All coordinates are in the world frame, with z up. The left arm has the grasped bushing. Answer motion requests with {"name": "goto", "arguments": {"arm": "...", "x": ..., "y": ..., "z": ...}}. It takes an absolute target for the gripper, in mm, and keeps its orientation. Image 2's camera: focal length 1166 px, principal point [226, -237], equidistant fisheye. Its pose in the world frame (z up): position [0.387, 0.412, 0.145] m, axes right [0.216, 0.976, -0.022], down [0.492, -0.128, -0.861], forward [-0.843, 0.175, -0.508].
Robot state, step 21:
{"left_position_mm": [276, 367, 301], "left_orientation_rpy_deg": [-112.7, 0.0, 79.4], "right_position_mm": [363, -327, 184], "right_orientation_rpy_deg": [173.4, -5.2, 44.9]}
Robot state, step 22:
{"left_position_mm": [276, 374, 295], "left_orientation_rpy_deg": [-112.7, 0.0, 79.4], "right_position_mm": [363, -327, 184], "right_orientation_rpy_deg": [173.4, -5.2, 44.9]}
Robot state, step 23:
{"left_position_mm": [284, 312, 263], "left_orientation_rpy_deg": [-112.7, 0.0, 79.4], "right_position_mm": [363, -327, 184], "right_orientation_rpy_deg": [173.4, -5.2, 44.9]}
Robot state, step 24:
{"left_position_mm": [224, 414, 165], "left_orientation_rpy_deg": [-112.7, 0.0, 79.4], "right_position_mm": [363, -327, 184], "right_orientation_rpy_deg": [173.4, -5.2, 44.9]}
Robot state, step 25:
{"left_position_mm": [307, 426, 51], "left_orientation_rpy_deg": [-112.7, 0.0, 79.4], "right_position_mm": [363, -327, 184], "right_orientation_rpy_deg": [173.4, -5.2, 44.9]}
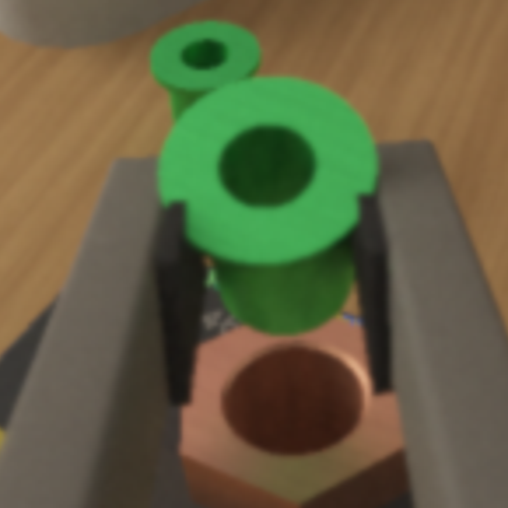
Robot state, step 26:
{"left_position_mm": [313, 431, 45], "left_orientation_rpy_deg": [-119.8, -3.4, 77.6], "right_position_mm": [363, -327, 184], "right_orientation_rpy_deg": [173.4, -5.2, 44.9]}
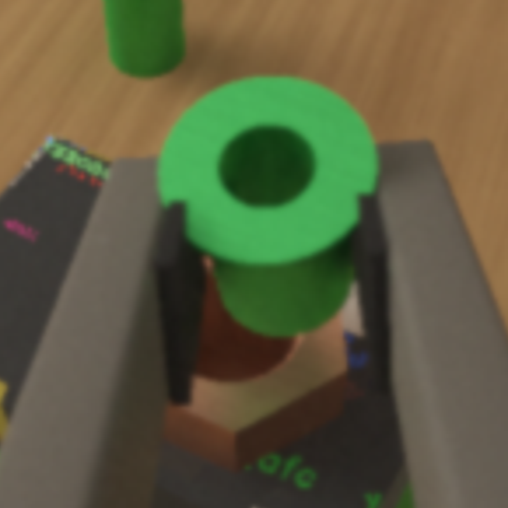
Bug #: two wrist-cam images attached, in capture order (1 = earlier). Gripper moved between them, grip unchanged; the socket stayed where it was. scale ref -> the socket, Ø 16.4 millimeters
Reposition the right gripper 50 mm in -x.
{"name": "goto", "arguments": {"arm": "right", "x": 313, "y": -327, "z": 184}}

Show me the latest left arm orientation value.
[-119.8, -3.4, 77.6]
